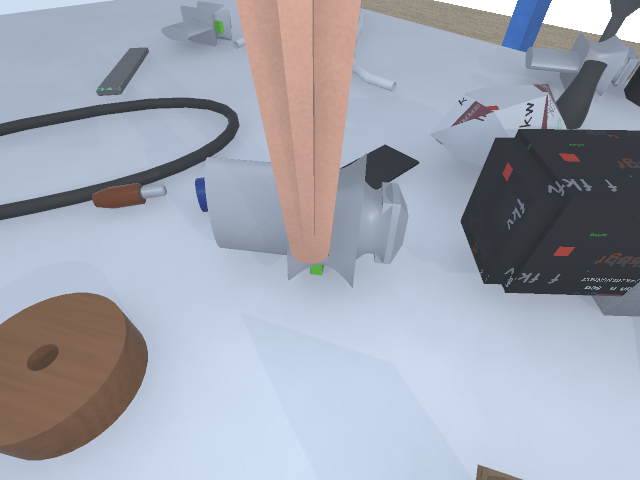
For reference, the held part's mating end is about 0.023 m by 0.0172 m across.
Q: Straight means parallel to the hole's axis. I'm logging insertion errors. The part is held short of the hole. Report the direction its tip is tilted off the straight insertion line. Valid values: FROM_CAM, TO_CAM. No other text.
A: TO_CAM

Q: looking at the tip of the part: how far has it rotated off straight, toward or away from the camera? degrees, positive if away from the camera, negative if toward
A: -4°

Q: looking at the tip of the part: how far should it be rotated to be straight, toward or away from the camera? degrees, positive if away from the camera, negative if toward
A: +4°

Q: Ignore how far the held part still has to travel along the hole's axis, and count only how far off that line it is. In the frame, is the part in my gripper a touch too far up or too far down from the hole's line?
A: down

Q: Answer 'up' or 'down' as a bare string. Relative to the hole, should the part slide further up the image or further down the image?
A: up

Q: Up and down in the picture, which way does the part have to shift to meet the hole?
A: Up

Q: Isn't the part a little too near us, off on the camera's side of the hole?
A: No

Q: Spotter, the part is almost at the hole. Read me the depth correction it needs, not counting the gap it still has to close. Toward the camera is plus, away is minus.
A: +5.0 mm

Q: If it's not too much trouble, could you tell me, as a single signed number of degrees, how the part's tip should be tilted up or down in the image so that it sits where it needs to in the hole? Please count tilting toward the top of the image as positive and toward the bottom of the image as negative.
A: +4°
